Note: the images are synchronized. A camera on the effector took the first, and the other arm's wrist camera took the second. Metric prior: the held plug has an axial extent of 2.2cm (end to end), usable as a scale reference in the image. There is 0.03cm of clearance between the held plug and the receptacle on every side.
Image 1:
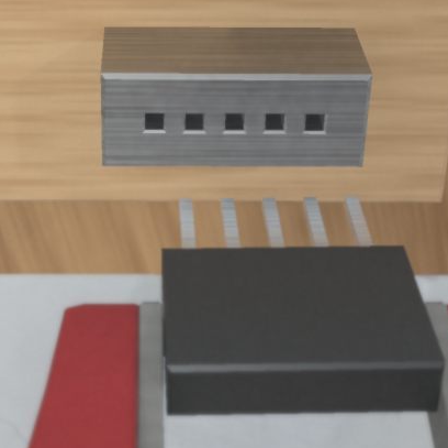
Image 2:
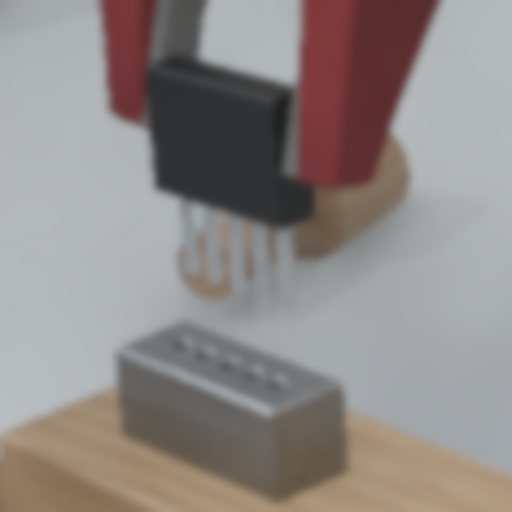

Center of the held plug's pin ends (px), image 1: (268, 202)
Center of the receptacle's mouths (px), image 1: (234, 123)
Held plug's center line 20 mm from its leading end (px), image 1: (300, 368)
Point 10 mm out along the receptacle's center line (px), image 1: (243, 185)
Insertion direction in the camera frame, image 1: [-0.01, -0.45, 0.89]
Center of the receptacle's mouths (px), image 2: (226, 363)
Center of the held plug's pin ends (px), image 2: (239, 289)
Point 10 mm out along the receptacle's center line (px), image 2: (219, 269)
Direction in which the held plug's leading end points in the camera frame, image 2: [0.13, 0.91, 0.40]
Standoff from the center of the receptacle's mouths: 6 mm
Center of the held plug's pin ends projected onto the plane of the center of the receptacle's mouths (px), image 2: (243, 341)
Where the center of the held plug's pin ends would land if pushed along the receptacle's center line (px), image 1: (262, 167)
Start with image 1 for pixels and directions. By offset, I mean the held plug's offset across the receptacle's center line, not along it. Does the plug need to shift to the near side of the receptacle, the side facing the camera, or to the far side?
near
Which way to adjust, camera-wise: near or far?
Near.
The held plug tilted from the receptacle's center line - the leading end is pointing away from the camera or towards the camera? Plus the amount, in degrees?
Towards, 1°
